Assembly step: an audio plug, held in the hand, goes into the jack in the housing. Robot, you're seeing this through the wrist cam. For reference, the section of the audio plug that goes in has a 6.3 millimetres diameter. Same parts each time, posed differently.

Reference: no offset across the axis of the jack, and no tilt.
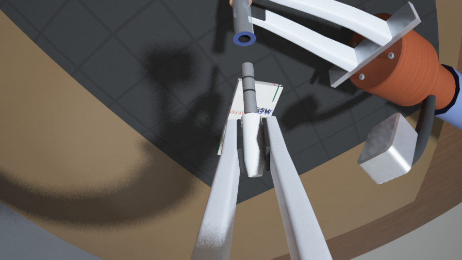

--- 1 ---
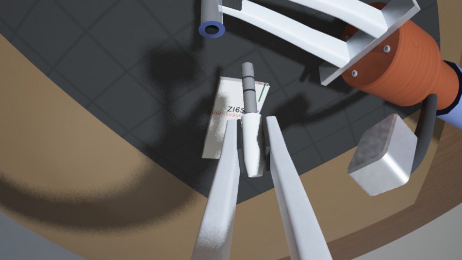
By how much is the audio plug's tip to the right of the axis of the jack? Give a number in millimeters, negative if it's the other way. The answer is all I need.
16.7
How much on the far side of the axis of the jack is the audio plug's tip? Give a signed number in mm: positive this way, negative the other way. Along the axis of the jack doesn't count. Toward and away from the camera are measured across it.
18.0
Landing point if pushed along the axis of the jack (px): (245, 49)
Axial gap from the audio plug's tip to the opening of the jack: 9.6 mm

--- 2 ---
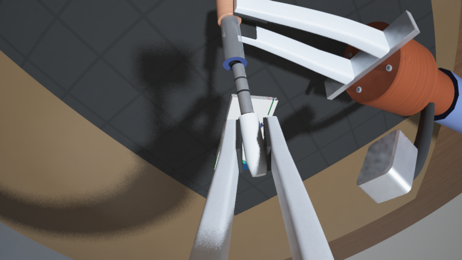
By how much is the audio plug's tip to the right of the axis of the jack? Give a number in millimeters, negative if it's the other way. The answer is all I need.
1.3
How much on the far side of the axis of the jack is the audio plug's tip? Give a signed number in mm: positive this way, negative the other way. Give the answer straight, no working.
-0.1
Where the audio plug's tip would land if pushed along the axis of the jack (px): (237, 63)
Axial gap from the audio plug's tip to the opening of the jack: 1.1 mm

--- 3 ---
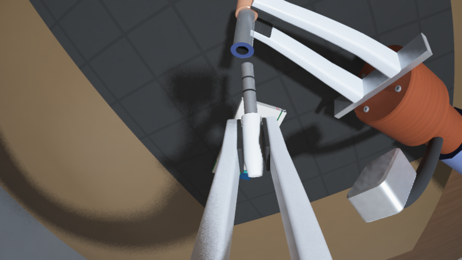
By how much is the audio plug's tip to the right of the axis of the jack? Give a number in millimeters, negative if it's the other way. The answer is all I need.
3.3
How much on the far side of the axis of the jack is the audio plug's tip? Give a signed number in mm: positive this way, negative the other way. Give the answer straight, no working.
-0.6
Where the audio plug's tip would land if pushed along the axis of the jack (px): (248, 50)
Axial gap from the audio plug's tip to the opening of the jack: 10.1 mm

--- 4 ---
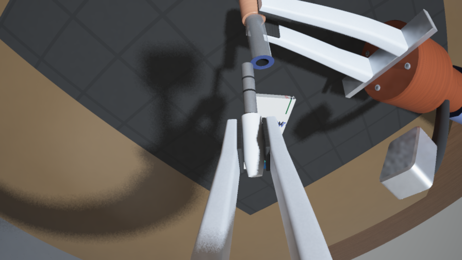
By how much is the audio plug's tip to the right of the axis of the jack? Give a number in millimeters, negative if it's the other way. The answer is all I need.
-8.2
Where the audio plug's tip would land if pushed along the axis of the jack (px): (246, 63)
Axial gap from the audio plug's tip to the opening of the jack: 0.3 mm

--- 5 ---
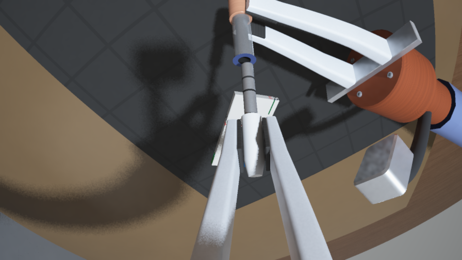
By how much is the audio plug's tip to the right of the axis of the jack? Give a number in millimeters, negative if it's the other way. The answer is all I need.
1.1
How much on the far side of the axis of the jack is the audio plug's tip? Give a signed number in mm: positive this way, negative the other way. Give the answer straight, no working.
-3.4
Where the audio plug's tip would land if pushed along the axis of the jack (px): (246, 56)
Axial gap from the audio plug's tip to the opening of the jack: 5.0 mm

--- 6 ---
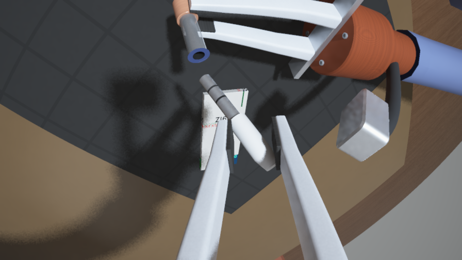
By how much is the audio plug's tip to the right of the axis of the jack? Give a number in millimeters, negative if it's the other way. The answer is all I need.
-1.0
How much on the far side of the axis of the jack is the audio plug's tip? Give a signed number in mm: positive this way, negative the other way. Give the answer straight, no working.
-2.7
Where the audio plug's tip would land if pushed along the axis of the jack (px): (196, 53)
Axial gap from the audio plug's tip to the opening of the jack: 17.3 mm

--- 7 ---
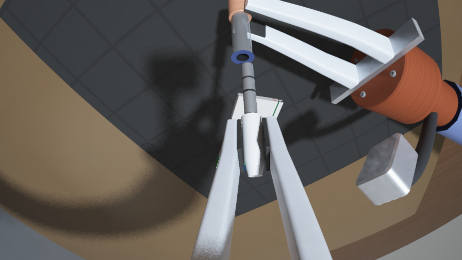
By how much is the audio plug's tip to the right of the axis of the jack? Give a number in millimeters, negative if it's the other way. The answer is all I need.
2.0
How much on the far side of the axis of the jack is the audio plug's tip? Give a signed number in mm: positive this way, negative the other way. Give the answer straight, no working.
-2.7
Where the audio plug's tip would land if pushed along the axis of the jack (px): (246, 54)
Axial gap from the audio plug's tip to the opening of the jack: 6.7 mm
